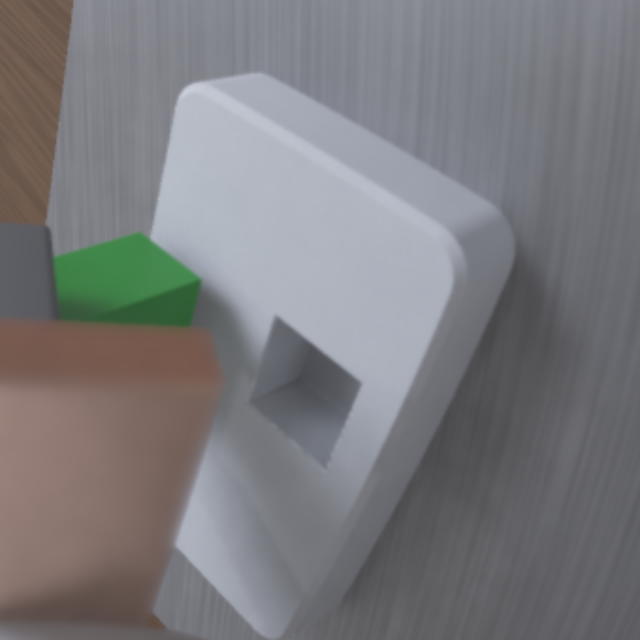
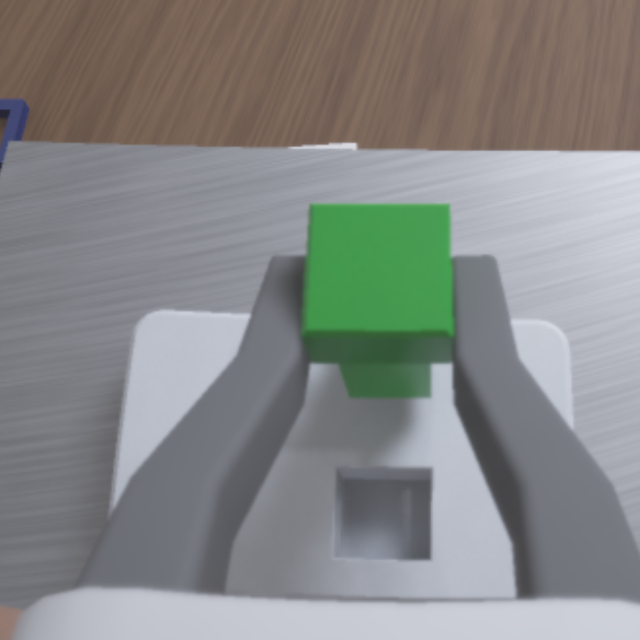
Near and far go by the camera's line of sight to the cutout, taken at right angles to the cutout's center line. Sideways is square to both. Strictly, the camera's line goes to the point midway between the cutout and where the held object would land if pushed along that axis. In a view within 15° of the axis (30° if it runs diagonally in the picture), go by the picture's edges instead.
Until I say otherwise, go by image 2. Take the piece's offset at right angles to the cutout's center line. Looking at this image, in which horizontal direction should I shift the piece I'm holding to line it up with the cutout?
To the left.
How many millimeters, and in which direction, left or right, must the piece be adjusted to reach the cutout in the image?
1 mm, left
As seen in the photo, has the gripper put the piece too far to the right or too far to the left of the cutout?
It has put it too far to the right.
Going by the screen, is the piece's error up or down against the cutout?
The error is up on the screen.
